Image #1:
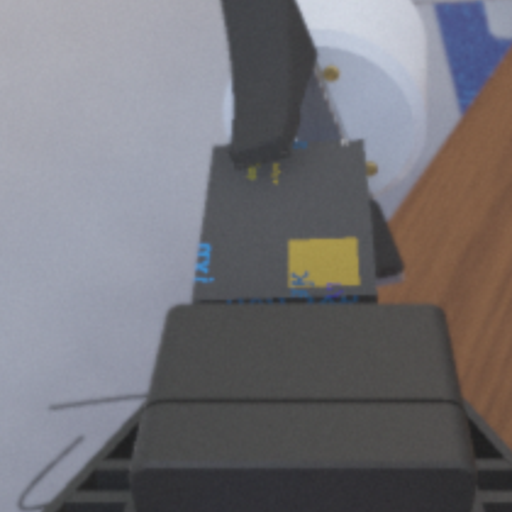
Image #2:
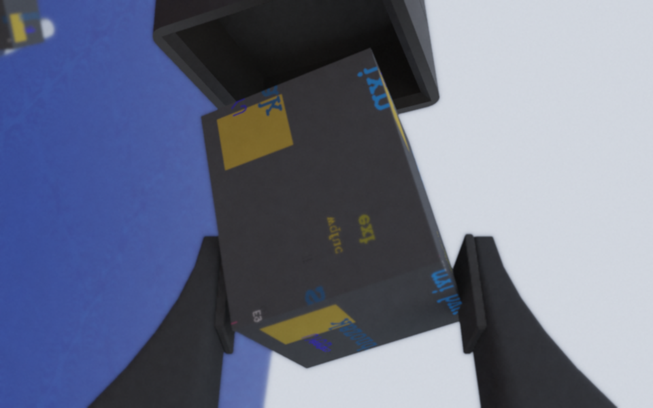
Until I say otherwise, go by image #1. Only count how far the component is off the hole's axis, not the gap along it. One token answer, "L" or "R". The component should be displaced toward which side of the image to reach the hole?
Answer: R

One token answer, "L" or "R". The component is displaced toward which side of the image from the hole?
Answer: L

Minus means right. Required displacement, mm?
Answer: -4 mm

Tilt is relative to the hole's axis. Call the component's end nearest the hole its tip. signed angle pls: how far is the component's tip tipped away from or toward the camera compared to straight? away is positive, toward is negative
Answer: +10°

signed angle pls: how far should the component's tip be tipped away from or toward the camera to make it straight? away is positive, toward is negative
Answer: -10°

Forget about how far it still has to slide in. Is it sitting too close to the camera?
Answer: No

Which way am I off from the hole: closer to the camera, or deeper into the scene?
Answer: Deeper into the scene.
